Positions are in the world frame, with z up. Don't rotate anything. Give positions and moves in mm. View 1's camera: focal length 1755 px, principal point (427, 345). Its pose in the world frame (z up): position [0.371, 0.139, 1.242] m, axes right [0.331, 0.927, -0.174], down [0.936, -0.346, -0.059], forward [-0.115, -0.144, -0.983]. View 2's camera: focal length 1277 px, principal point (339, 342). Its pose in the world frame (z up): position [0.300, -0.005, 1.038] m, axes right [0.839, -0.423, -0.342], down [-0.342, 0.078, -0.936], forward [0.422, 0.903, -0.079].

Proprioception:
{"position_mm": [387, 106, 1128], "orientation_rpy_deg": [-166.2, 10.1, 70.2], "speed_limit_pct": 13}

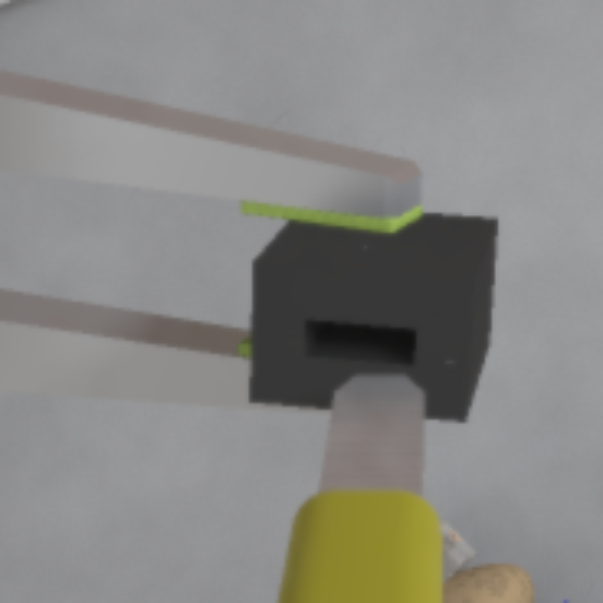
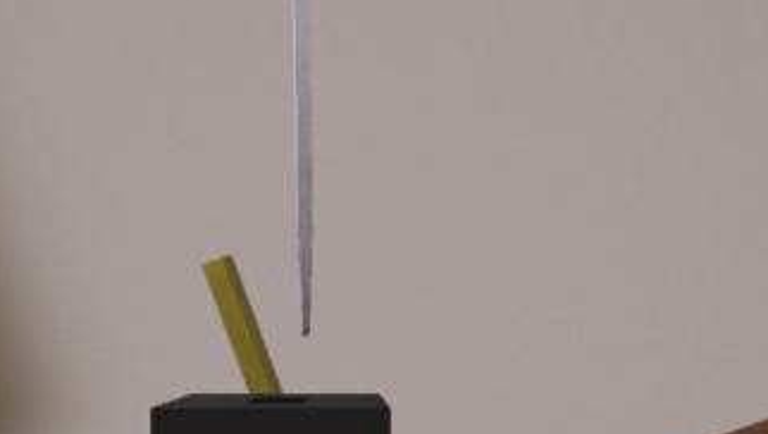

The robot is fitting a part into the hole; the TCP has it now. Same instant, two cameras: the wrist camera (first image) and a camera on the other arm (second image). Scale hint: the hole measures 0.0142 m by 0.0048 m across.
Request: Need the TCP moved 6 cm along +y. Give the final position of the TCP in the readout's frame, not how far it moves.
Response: [387, 166, 1128]

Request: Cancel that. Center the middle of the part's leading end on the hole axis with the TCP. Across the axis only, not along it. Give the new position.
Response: [384, 104, 1129]
